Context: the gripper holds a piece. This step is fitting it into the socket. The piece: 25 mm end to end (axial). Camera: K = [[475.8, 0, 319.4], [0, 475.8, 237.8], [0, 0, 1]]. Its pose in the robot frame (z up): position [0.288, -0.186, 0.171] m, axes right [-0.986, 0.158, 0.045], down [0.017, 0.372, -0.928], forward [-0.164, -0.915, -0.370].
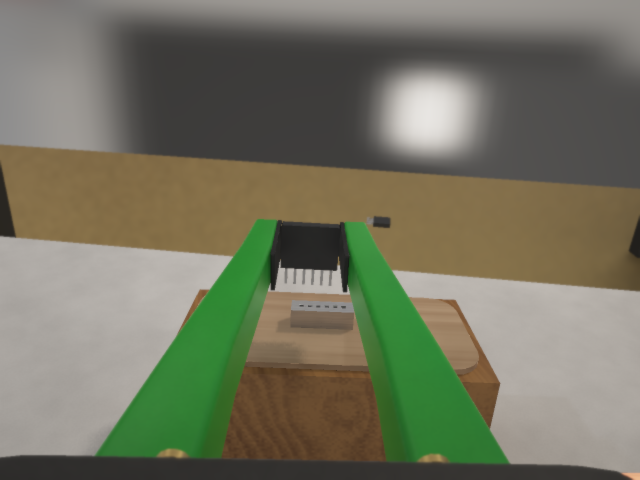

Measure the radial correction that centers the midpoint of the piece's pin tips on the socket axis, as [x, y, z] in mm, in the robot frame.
[-7.1, -3.8, 0.0]
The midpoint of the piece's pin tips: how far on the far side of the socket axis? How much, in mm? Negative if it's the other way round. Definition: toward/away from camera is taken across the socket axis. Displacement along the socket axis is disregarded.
-5.0
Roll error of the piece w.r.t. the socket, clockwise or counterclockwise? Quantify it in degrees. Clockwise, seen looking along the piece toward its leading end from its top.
counterclockwise, 1°
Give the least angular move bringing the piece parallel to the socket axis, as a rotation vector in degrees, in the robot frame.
[-3, 1, 0]
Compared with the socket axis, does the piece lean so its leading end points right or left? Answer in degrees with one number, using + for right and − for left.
-1
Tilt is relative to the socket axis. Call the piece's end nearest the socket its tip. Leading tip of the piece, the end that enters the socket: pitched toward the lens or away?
Toward the lens
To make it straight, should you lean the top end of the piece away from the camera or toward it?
toward
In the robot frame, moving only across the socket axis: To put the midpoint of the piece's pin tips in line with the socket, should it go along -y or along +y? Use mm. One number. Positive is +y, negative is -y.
-3.8
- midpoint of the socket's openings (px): [322, 306]
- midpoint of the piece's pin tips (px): [307, 284]
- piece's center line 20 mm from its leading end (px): [310, 236]
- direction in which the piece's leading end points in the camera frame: [-0.06, 0.94, 0.32]
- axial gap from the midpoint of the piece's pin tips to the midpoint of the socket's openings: 12.5 mm
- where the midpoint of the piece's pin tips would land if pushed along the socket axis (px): [306, 311]
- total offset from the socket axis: 8.1 mm
